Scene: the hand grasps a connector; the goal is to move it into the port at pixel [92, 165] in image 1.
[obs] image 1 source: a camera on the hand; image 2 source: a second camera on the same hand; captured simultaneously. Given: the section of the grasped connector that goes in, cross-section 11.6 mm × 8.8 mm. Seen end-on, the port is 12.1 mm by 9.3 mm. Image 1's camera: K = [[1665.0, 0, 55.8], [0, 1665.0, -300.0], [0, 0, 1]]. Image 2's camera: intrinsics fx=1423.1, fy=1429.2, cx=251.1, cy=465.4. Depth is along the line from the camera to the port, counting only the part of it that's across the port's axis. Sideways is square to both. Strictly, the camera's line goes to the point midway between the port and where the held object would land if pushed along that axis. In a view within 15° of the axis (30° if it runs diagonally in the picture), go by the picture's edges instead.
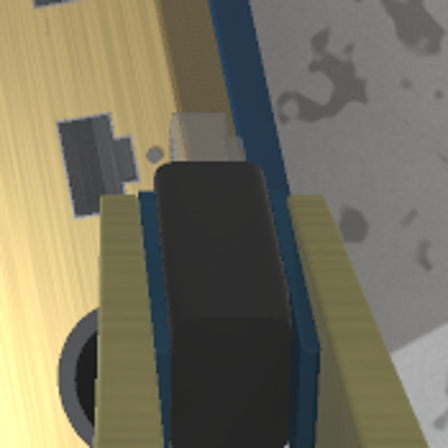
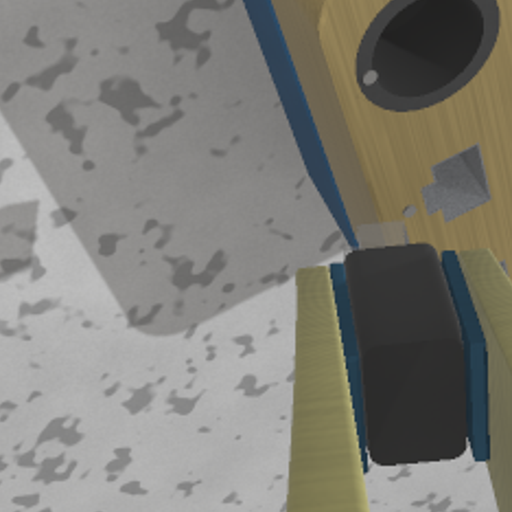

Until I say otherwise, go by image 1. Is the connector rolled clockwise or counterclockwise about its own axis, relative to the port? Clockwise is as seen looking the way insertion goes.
clockwise
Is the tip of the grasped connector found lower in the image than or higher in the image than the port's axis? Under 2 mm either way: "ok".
higher
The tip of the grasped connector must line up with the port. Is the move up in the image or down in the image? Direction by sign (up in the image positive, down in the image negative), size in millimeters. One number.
-3
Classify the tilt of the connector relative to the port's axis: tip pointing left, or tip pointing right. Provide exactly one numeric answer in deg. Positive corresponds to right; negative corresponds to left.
-16
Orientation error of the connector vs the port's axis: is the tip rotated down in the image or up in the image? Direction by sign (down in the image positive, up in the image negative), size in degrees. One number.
-23
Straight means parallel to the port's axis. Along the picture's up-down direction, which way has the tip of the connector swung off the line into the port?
Upward
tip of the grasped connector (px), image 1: [196, 153]
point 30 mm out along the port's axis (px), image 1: [19, 207]
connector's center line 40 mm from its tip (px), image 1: [228, 371]
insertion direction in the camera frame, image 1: [0.30, 0.11, 0.95]
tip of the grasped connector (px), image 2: [382, 259]
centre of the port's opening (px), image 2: [461, 183]
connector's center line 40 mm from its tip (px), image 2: [413, 394]
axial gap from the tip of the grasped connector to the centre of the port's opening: 6 mm
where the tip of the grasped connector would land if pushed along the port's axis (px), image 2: [366, 231]
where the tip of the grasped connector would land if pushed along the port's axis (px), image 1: [206, 146]
